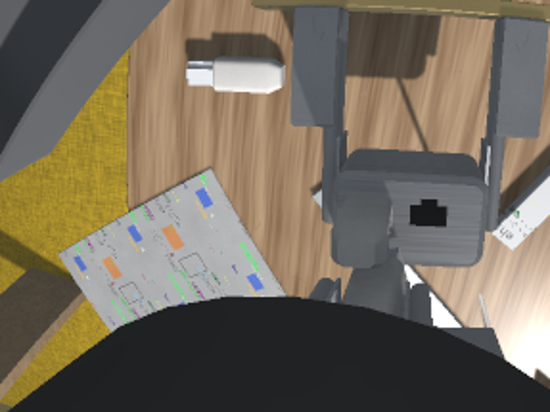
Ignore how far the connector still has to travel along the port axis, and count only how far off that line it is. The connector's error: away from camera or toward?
Away from the camera.
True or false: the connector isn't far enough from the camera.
False
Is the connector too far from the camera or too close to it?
Too far from the camera, by 14.5 mm.
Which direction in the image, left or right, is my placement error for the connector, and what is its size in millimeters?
Left, 13.4 mm
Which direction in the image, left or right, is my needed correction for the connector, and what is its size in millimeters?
Right, 13.4 mm
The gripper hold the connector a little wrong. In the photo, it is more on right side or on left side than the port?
Left side
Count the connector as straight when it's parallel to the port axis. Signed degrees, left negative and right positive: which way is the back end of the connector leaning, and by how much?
-2°
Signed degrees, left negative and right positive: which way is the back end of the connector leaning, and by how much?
-2°
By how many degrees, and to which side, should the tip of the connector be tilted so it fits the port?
2° to the left
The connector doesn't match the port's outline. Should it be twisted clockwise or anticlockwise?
clockwise
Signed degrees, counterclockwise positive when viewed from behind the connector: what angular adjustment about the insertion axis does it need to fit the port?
-18
